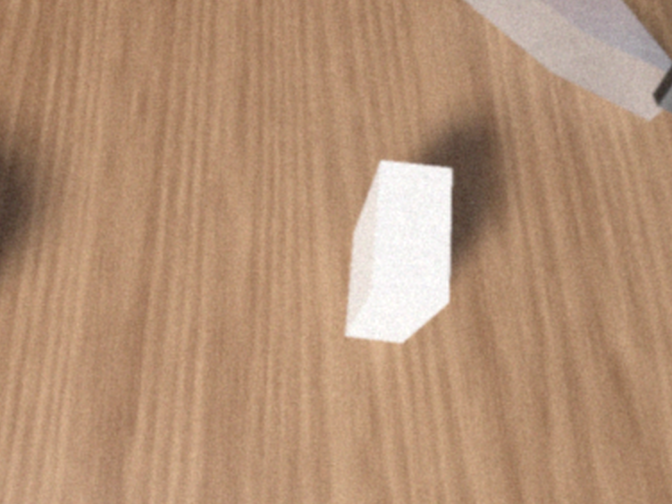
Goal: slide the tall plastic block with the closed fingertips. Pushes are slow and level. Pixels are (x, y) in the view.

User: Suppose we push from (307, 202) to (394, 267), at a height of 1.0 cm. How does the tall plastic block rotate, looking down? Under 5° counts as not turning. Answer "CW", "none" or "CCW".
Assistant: CW
